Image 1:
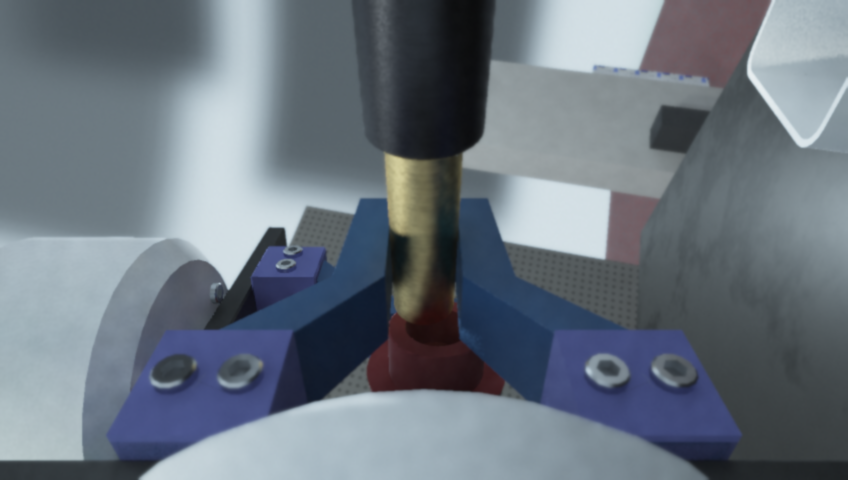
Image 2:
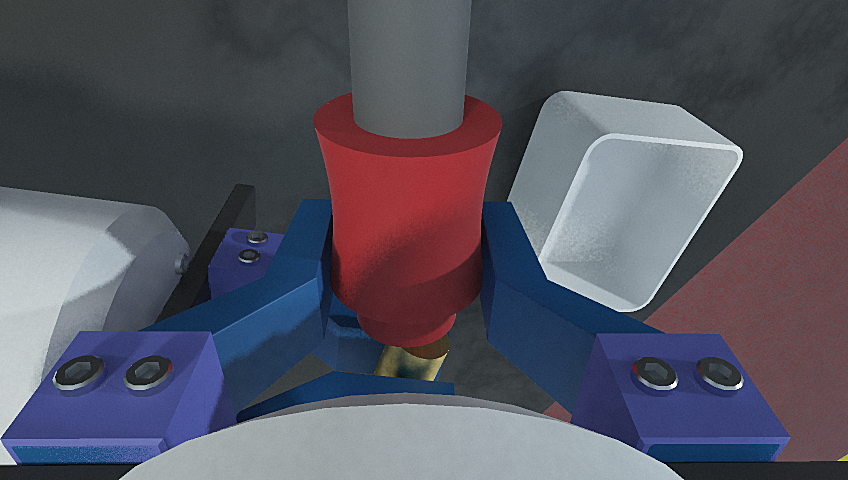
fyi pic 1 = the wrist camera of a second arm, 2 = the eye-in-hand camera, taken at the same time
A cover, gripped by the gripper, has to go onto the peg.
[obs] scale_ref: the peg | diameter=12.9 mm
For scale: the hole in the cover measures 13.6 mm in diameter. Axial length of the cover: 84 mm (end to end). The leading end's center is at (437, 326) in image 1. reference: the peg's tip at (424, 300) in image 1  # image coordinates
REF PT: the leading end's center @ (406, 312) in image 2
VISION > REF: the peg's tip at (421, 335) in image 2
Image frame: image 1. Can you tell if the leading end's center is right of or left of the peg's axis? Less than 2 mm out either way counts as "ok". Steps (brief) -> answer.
Leading end at (437, 326), peg at (424, 300)
Gap along the axis ≈ 3.1 mm
Pushed straight on, it lands at (437, 317)
Its miss has a component of 13.6 px right
Scale that way ≈ 4.73 px/mm
Offset = 13.6 / 4.73 = 2.9 mm
=> right
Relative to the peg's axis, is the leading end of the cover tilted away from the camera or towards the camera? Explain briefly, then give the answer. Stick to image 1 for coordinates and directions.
Leading end at (437, 326)
10 mm back along its center line: (436, 363)
If it were straight, that would be at (436, 353)
The difference has a component of 11.0 px towards the camera
At about 3.82 px/mm, that's 11.0 / 3.82 = 2.9 mm
Its tail end leans asin(2.9 / 10) = 17° that way, so its leading end points away from the camera
=> away
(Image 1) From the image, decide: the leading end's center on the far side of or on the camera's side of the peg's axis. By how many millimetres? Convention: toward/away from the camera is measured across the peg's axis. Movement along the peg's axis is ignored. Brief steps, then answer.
Image 1: leading end at (437, 326), peg at (424, 300)
Image 2: leading end at (406, 312), peg at (421, 335)
Let g be the gap along the axis, d the offset away from image 1's camera, and s the offset to the right in image 1
s ≈ 2.9 mm
In image 1 it looks 5.3 mm out along the axis: 0.64 g - 0.77 d + 0.02 s = 5.3
In image 2 it looks 3.2 mm out along the axis: 0.75 g + 0.22 d + 0.63 s = 3.2
Solving: g = 3.1 mm, d = -4.3 mm
=> camera's side, 4.3 mm
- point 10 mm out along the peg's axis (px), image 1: (423, 329)
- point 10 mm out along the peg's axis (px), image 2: (437, 301)
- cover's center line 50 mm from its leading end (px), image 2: (408, 75)
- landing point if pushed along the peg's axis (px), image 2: (402, 322)
